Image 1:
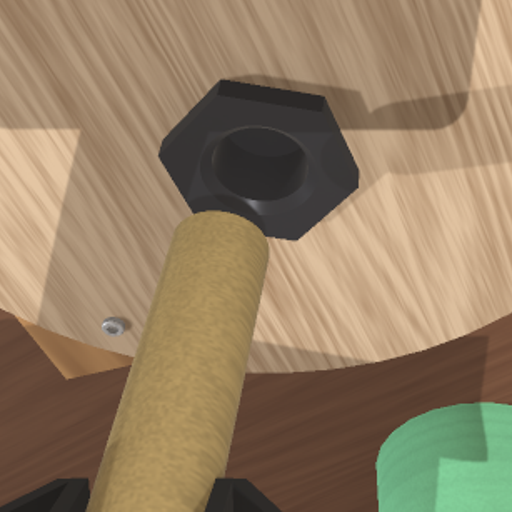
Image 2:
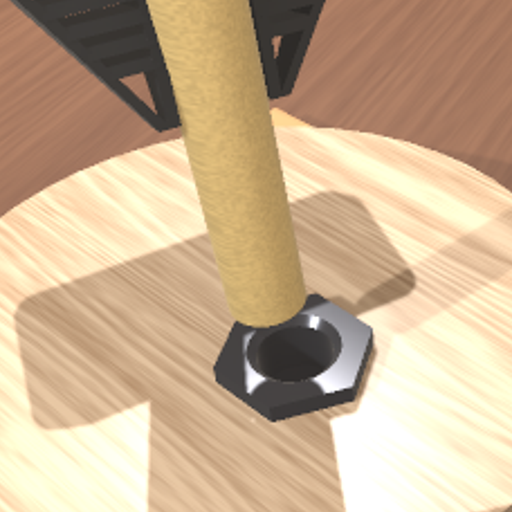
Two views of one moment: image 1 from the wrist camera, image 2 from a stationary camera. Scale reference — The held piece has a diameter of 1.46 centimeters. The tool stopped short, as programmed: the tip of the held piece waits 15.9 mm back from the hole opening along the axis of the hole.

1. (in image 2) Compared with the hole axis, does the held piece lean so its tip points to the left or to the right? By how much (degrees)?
2.4° right
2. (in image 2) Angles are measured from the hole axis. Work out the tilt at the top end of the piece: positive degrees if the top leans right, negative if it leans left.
-2.4°
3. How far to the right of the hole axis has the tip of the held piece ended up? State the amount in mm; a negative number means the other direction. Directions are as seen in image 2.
-3.5
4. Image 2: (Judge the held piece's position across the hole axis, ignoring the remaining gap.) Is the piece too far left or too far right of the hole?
left
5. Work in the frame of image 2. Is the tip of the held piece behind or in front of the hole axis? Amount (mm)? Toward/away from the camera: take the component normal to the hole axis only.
2.3 mm in front
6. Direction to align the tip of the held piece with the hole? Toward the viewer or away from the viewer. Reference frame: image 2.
Away
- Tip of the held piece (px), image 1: (220, 247)
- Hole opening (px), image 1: (259, 172)
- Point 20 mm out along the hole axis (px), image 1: (243, 262)
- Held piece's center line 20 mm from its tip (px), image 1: (193, 352)
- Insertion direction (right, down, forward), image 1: [0.02, -0.61, 0.79]
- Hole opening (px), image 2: (294, 347)
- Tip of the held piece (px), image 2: (267, 298)
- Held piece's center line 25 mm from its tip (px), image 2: (242, 192)
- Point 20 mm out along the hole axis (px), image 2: (282, 271)
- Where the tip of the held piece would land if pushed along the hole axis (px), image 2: (277, 358)
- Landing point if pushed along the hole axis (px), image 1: (234, 177)
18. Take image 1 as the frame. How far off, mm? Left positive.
3.7 mm
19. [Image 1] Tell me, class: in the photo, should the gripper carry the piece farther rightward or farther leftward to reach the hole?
It should carry it farther rightward.
